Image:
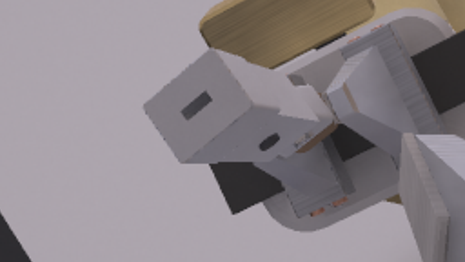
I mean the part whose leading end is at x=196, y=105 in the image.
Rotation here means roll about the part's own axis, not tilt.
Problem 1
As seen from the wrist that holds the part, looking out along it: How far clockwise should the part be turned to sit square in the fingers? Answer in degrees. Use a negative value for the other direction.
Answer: -12
